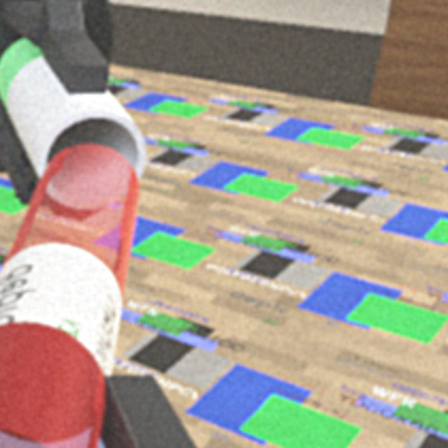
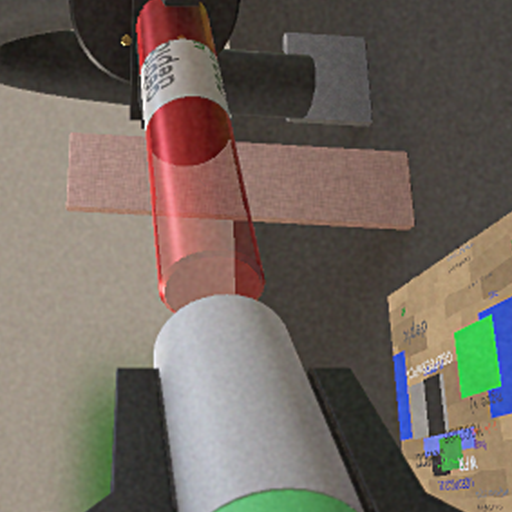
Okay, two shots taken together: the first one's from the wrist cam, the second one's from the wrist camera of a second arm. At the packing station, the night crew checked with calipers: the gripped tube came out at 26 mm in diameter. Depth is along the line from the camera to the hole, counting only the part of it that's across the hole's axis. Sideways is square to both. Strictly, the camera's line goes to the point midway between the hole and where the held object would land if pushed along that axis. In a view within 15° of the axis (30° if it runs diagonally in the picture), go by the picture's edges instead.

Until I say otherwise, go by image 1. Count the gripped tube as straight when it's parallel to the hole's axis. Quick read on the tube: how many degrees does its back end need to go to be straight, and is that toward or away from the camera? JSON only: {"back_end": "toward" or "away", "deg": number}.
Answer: {"back_end": "away", "deg": 11}

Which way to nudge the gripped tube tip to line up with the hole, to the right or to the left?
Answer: Right

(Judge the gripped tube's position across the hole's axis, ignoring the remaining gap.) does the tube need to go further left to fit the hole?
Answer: no
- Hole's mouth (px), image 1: (92, 160)
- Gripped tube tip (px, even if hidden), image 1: (89, 188)
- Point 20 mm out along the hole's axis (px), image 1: (109, 187)
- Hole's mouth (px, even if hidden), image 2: (221, 354)
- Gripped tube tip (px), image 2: (212, 289)
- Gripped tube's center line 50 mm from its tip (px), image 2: (192, 161)
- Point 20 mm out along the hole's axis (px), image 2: (209, 309)
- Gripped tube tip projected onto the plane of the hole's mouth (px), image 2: (224, 334)
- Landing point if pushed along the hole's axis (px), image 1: (73, 161)

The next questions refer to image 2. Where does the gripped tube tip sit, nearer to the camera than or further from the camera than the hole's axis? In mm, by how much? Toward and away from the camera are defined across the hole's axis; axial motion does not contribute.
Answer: Nearer, 5.1 mm

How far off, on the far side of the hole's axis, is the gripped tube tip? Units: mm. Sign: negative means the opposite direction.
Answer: -5.1
